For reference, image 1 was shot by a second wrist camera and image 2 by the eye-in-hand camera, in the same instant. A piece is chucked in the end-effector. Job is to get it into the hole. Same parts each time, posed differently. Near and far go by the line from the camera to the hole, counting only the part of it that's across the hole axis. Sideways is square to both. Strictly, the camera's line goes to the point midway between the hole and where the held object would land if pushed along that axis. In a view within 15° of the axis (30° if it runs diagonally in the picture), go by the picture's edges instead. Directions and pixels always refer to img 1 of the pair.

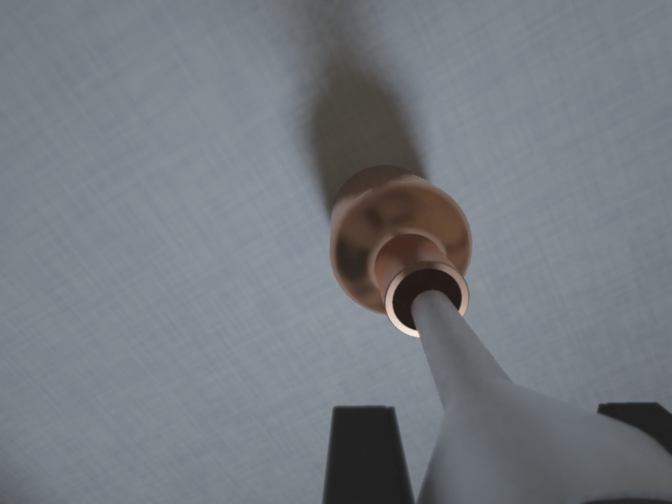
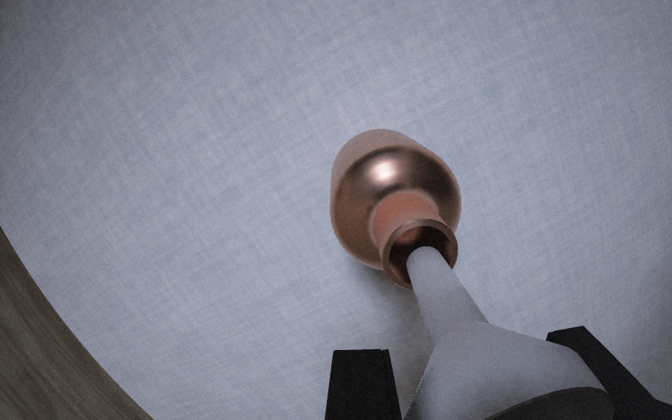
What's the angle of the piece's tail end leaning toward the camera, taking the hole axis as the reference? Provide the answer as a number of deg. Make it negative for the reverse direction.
0

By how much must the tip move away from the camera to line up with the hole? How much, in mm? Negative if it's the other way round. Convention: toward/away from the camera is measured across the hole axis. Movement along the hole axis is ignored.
0

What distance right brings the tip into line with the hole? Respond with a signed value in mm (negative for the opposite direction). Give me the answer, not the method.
0

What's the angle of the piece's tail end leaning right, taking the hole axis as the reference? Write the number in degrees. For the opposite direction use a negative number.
0

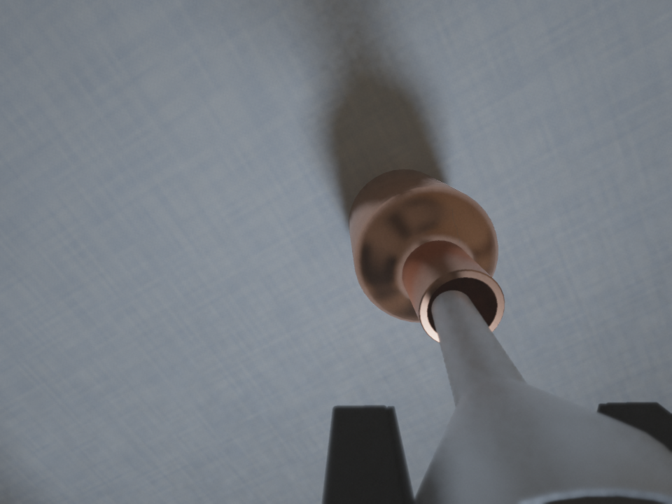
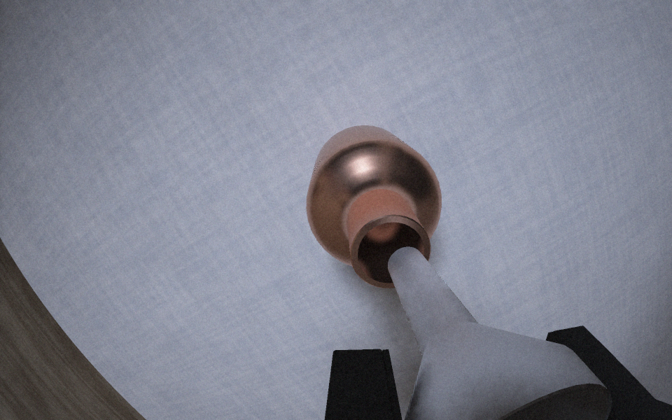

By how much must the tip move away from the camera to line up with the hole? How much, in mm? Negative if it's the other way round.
4

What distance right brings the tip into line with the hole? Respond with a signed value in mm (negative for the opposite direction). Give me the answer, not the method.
2

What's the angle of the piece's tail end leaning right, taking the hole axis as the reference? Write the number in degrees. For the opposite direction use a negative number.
-4
